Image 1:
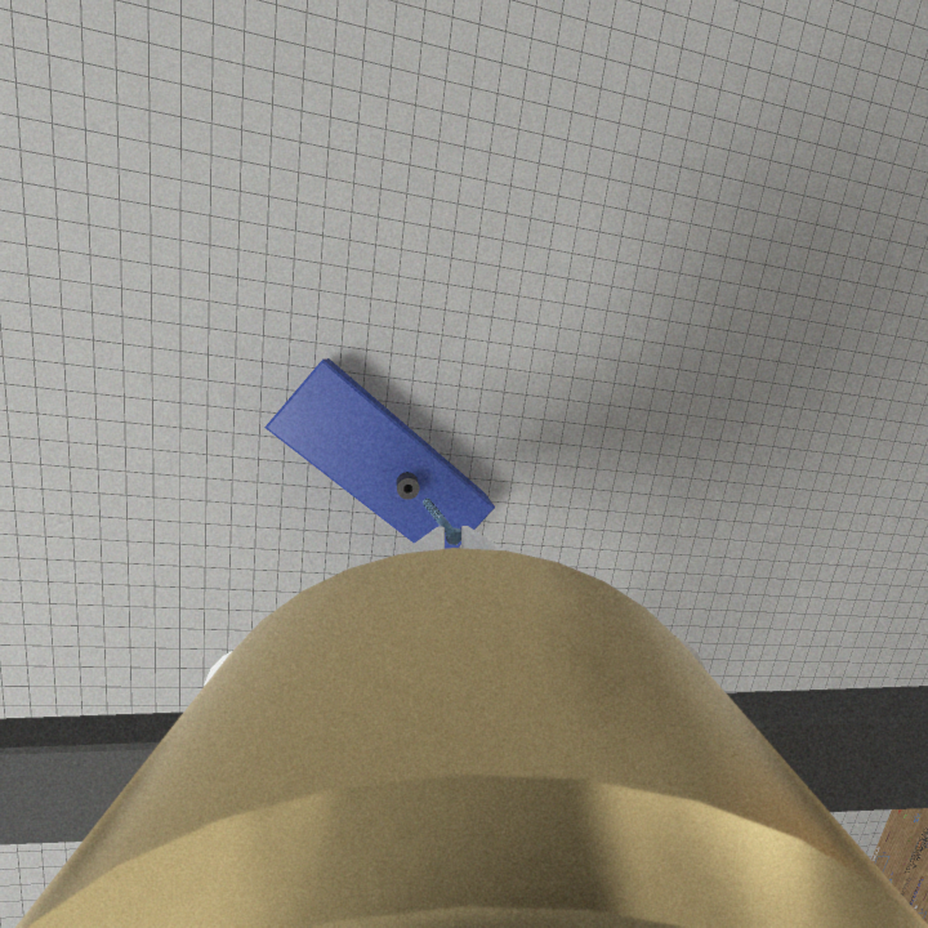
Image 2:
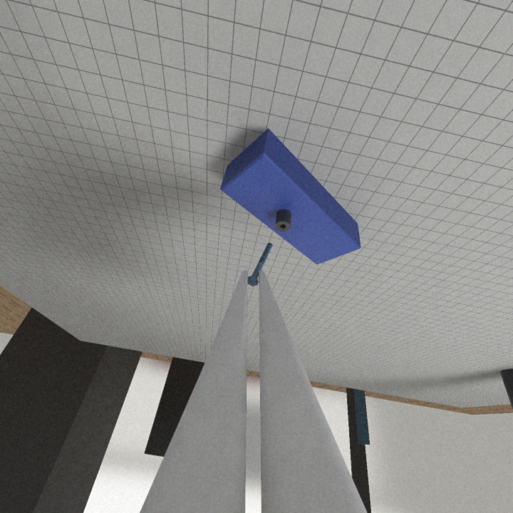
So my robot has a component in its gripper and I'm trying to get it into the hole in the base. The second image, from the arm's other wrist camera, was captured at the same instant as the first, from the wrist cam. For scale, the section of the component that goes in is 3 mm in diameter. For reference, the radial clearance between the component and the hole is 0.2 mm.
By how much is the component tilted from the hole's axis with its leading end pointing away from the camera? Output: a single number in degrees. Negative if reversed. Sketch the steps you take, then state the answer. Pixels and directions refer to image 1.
Leading end at [426, 501]
20 mm back along its center line: [447, 528]
If it were straight, that would be at [432, 522]
The difference has a component of 10.7 px farther from the camera
At about 3.04 px/mm, that's 10.7 / 3.04 = 3.5 mm
Its back end leans asin(3.5 / 20) = 10° that way, so its leading end points closer to the camera
Final answer: -10
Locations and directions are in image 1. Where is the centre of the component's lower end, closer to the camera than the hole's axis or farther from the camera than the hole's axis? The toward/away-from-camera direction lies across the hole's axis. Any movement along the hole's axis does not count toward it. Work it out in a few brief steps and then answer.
Image 1: leading end at [426, 501], hole at [408, 488]
Image 2: leading end at [270, 244], hole at [282, 226]
Let g be the gap along the axis, d the offset away from image 1's camera, and s the offset to the right in image 1
s ≈ 5.3 mm
In image 1 it looks 5.6 mm out along the axis: 0.29 g + 0.96 d - 0.05 s = 5.6
In image 2 it looks 9.6 mm out along the axis: 0.75 g - 0.66 d + 0.09 s = 9.6
Solving: g = 13.9 mm, d = 1.9 mm
Final answer: farther
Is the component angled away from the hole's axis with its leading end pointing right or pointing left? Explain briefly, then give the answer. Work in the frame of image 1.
Leading end at [426, 501]
20 mm back along its center line: [447, 528]
If it were straight, that would be at [432, 522]
The difference has a component of 13.6 px right
At about 3.26 px/mm, that's 13.6 / 3.26 = 4.2 mm
Its back end leans asin(4.2 / 20) = 12° that way, so its leading end points left
Final answer: left
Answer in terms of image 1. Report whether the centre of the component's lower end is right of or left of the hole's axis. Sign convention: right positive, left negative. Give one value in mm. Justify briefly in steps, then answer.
Leading end at [426, 501], hole at [408, 488]
Gap along the axis ≈ 14.0 mm
Pushed straight in, it lands at [423, 490]
Its miss has a component of 14.3 px right
Scale that way ≈ 2.69 px/mm
Offset = 14.3 / 2.69 = 5.3 mm
Final answer: 5.3
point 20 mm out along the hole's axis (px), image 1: [411, 505]
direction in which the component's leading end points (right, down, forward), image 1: [-0.38, -0.34, 0.86]
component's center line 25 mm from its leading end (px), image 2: [252, 280]
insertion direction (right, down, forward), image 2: [0.13, -0.82, 0.56]
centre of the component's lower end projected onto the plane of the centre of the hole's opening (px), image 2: [272, 224]
